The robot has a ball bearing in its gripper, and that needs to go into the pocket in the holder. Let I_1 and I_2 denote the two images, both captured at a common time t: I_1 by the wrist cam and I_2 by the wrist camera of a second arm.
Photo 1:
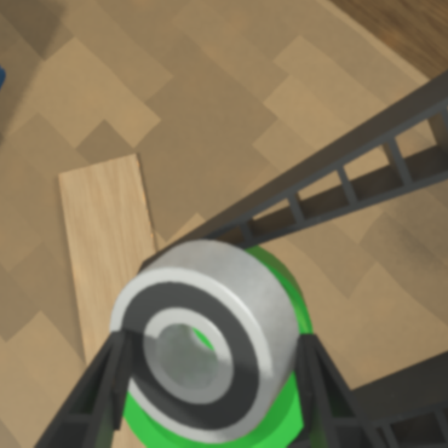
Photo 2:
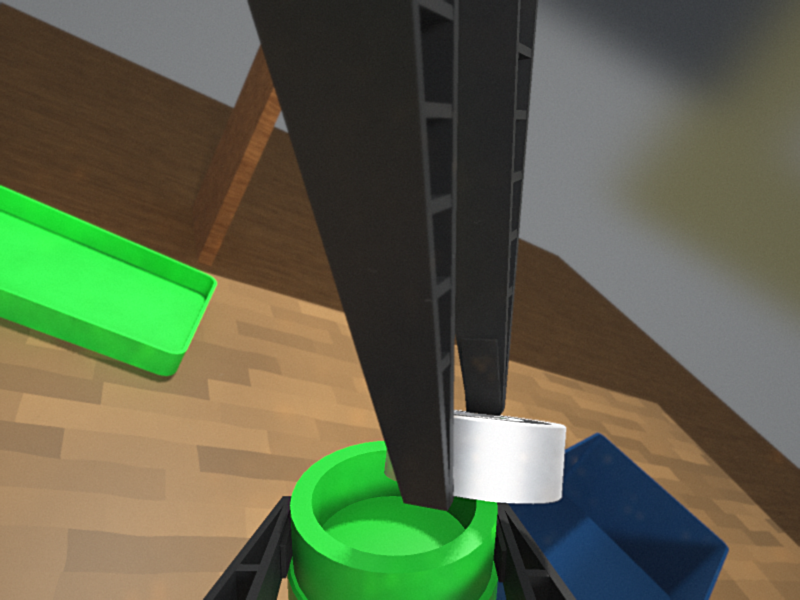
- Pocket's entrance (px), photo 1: (216,378)
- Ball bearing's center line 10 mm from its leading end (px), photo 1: (197,344)
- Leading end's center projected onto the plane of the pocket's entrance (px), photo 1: (218,304)
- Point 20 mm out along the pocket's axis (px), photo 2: (395,421)
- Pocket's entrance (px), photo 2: (394,495)
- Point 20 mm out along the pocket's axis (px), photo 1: (215,428)
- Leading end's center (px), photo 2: (470,482)
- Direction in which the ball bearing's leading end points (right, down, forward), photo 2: [-0.11, 0.98, -0.15]
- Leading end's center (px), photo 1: (218,322)
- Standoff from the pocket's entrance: 9 mm

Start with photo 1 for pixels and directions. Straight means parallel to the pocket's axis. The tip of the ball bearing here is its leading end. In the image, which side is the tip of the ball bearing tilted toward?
Right

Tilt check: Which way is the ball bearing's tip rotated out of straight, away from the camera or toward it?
The tip is rotated 6° toward the camera.

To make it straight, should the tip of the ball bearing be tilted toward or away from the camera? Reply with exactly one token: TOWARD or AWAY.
AWAY
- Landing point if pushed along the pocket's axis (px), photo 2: (468,518)

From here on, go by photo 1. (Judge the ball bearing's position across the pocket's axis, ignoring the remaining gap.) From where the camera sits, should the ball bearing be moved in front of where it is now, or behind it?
behind

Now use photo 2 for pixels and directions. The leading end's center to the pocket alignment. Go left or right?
Left

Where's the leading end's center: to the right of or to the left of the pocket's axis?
Right
